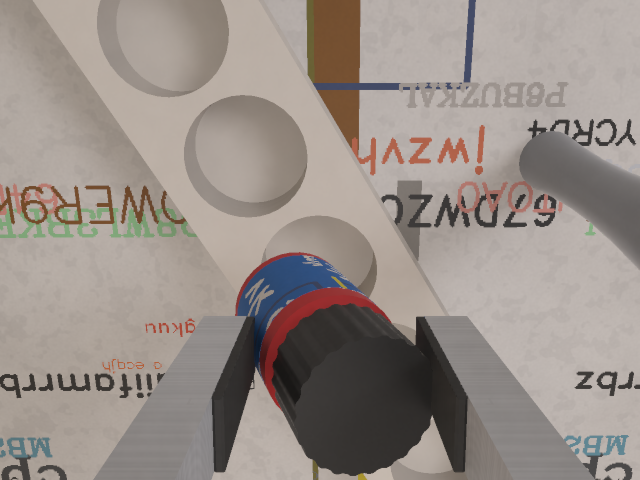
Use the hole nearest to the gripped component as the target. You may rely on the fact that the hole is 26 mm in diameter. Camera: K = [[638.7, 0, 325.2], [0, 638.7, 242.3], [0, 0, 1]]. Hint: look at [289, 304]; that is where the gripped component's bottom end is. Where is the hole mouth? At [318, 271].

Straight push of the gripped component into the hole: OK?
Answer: No. Tilt the gripped component's back end 18 deg left and 5 deg to the far side, pivoting on its leading end. Move the gripped component 5.4 mm right and 2.1 mm to the far side. Then guide it straight in.
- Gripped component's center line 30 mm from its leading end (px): [344, 375]
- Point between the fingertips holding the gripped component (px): [335, 343]
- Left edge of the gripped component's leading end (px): [244, 305]
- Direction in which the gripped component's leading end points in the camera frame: [-0.31, -0.26, 0.91]
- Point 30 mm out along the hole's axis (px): [317, 332]
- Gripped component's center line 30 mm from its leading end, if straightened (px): [278, 390]
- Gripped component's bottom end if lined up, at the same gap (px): [317, 316]
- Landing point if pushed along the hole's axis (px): [295, 260]
